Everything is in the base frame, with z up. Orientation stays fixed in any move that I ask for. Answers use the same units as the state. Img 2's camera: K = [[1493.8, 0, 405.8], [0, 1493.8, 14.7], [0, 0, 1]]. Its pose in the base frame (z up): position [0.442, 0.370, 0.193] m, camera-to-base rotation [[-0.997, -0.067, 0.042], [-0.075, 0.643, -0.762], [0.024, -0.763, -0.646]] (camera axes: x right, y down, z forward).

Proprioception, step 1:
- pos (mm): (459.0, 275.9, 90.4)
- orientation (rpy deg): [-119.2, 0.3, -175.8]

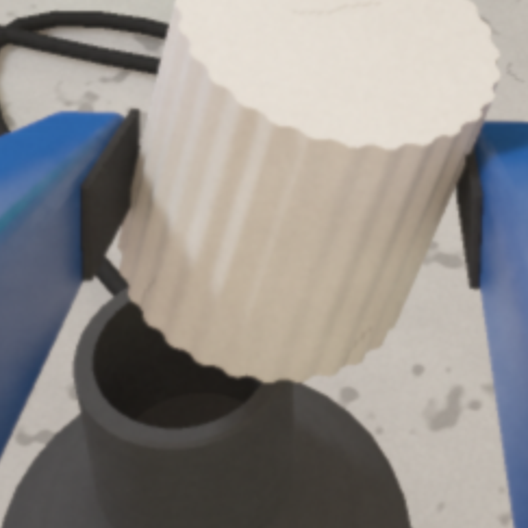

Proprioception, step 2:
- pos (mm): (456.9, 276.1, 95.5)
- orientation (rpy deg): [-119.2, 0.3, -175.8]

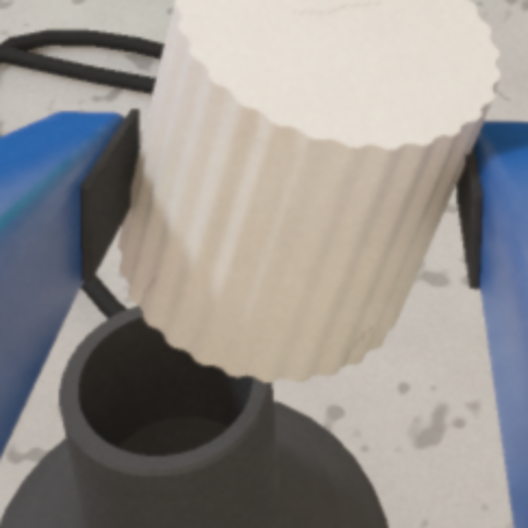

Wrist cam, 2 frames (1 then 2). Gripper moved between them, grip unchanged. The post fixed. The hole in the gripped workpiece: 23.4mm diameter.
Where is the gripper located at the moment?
(456.9, 276.1, 95.5)
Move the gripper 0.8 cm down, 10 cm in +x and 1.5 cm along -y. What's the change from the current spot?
(100.0, -15.0, -8.0)
